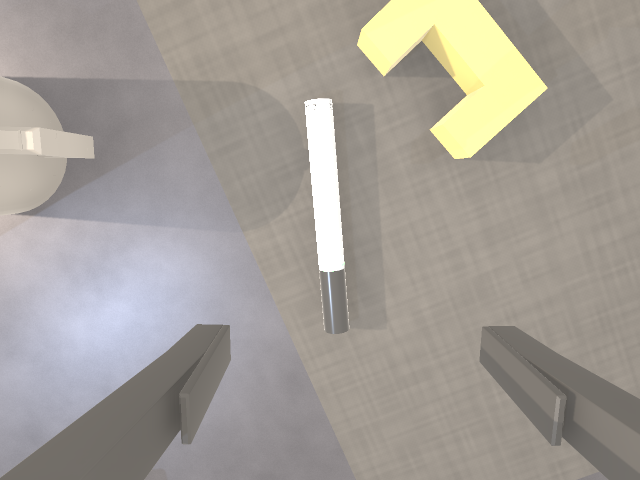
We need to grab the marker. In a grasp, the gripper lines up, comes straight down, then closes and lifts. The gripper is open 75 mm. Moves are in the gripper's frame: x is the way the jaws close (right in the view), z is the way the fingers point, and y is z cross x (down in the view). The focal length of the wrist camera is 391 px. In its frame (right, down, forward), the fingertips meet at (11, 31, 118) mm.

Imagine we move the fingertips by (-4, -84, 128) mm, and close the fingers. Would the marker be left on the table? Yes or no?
No

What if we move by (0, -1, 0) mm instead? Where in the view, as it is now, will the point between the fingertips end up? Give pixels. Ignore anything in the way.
(355, 340)

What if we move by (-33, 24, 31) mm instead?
(261, 366)

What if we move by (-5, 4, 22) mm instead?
(335, 326)
